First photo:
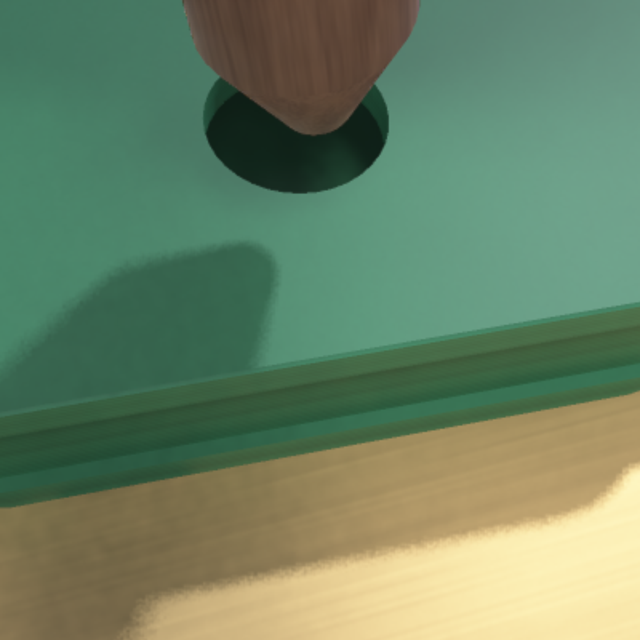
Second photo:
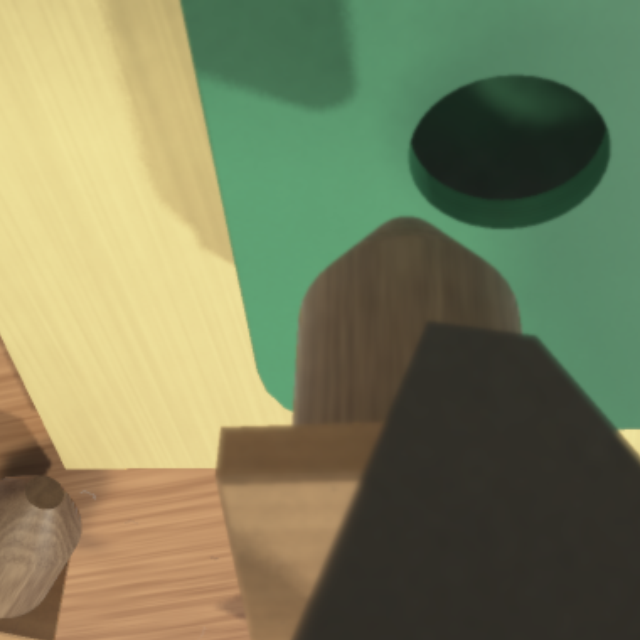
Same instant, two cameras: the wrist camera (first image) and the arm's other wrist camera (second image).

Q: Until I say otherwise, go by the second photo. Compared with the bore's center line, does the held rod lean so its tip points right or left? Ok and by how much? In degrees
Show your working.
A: Tip at [406, 245]
10 mm back along its center line: [408, 306]
If it were straight, that would be at [405, 317]
The difference has a component of 3.6 px right
At about 9.78 px/mm, that's 3.6 / 9.78 = 0.4 mm
Its back end leans asin(0.4 / 10) = 2° that way, so its tip points left
Answer: left, 2°
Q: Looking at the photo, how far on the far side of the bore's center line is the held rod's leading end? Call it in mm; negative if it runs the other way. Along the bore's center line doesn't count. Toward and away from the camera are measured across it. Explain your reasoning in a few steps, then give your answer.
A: The second photo: tip at [406, 245], bore at [509, 157]
The first photo: tip at [317, 106], bore at [296, 118]
Let g be the gap along the axis, d the offset away from the second photo's camera, and s the offset to the right in the second photo
s ≈ -11.6 mm
In the second photo it looks 8.3 mm out along the axis: 0.68 g + 0.73 d + 0.05 s = 8.3
In the first photo it looks 2.2 mm across the axis (right is positive): 0.96 d - 0.29 s = 2.2
Solving: g = 14.4 mm, d = -1.2 mm
Answer: -1.2
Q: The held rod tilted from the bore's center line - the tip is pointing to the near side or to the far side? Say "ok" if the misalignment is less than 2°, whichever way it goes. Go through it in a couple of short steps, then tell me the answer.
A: If it were straight, the held rod would be seen about 47° from end-on
It's seen about 38° from end-on
Its back end leans 47 - 38 = 9° to the near side, so its tip points to the far side
Answer: far side
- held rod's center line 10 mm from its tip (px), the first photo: [307, 33]
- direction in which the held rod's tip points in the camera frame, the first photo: [0.12, 0.39, 0.91]
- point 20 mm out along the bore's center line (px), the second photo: [516, 290]
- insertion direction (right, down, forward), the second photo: [0.00, -0.84, 0.55]
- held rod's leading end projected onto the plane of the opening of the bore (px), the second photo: [407, 152]
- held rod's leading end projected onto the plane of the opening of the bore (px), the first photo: [309, 193]
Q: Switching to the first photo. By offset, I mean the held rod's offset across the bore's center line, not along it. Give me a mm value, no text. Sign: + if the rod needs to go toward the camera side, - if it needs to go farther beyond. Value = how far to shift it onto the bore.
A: -11.5
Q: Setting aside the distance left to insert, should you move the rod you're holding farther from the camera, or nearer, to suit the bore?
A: Farther
